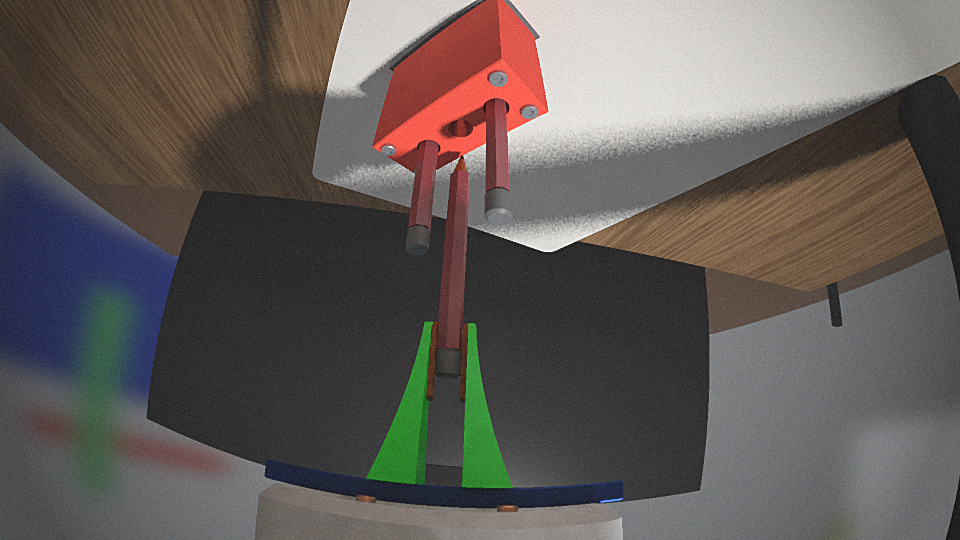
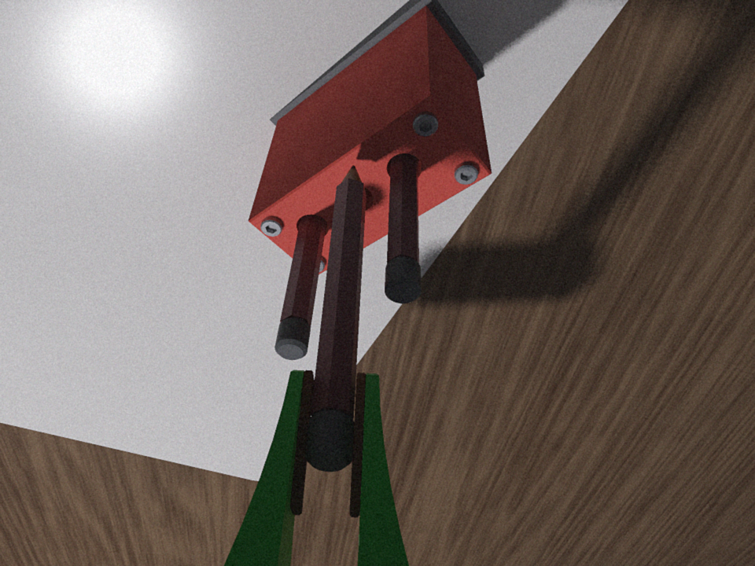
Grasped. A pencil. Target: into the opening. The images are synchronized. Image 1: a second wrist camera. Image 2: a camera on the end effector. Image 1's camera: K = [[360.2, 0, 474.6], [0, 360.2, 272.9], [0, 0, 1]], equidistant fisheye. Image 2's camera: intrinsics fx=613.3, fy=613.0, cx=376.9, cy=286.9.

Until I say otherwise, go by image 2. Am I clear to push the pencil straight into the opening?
Not yet. Shift the pencil 1.9 mm to the right and 13.6 mm away from the viewer. Then push it straight in.
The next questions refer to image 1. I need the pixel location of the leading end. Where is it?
(462, 155)
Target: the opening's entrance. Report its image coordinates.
(460, 128)
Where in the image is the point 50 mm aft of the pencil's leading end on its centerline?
(454, 259)
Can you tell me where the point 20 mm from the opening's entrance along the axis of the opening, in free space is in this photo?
(458, 165)
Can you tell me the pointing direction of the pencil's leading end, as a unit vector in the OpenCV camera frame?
[0.04, -0.92, 0.40]
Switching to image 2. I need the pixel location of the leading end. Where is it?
(353, 166)
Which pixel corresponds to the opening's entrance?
(356, 199)
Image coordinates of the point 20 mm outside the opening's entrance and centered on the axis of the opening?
(351, 242)
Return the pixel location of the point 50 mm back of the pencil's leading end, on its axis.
(342, 293)
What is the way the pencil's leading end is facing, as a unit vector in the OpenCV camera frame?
[0.02, -0.71, 0.70]
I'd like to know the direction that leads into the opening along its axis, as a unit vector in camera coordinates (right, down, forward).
[0.04, -0.71, 0.70]
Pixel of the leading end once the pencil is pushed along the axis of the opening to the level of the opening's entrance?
(354, 160)
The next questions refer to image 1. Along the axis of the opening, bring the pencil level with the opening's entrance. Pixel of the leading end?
(462, 150)
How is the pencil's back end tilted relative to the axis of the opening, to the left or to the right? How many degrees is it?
Left, 1.0 degrees
